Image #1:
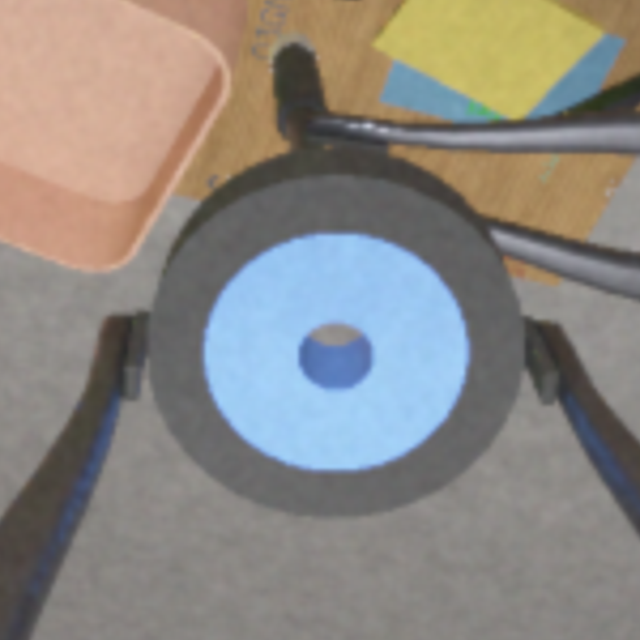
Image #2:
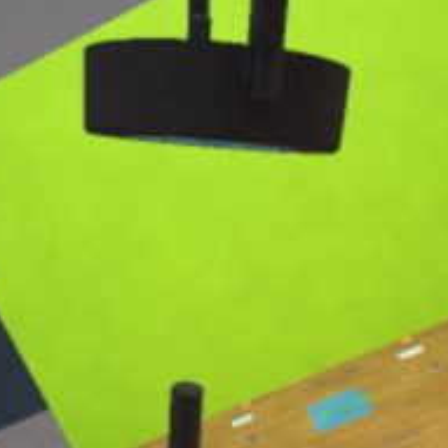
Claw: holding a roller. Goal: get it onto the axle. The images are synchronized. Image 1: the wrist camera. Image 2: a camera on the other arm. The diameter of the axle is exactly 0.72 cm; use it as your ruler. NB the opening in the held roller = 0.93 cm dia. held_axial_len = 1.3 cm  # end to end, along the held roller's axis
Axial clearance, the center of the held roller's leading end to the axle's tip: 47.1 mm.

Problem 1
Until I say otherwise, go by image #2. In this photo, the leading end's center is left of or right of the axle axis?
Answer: right
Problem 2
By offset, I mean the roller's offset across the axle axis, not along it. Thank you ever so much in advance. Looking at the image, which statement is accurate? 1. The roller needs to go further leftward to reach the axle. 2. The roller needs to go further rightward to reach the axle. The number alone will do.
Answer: 1
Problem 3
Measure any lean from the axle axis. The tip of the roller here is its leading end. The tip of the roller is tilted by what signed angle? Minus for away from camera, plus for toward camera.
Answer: +3.6°
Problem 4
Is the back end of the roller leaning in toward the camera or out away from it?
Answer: away
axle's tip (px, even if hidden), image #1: x=314, y=202
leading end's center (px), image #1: x=334, y=313
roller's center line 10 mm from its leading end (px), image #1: x=335, y=346
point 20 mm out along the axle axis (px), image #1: x=321, y=249
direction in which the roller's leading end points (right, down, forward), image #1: [-0.02, -0.36, 0.93]
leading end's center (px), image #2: x=211, y=144
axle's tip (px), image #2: x=187, y=386
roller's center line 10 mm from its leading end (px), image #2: x=216, y=82
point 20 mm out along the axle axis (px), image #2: x=191, y=292
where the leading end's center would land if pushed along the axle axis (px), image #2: x=198, y=386
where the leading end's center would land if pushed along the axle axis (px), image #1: x=315, y=189
